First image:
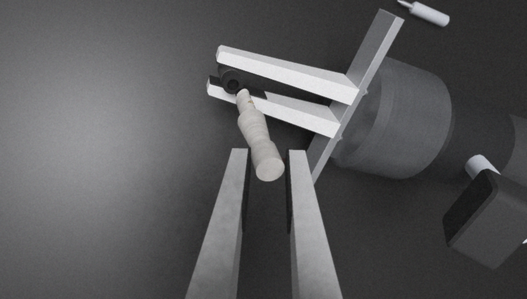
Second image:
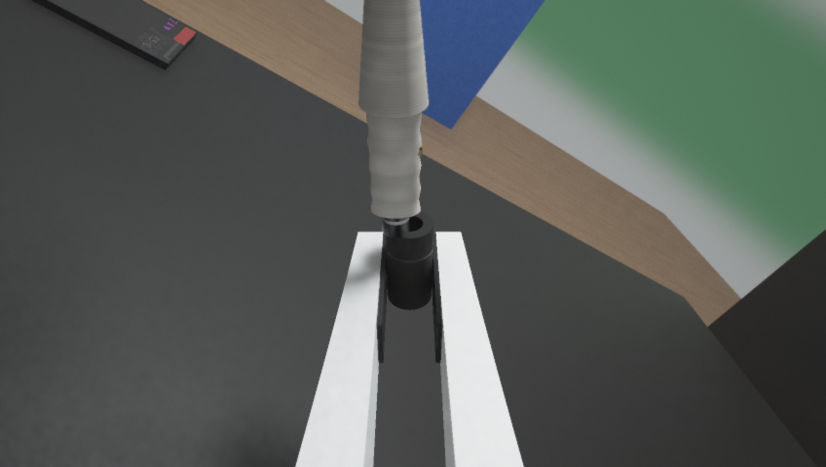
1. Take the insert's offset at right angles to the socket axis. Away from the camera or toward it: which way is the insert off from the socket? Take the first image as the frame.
away

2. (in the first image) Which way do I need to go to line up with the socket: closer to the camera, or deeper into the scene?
Closer to the camera.

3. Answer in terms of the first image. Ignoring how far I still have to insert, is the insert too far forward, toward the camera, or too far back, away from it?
It's too far back.

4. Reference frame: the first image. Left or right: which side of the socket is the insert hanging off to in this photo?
right

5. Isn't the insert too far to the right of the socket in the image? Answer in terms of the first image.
Yes
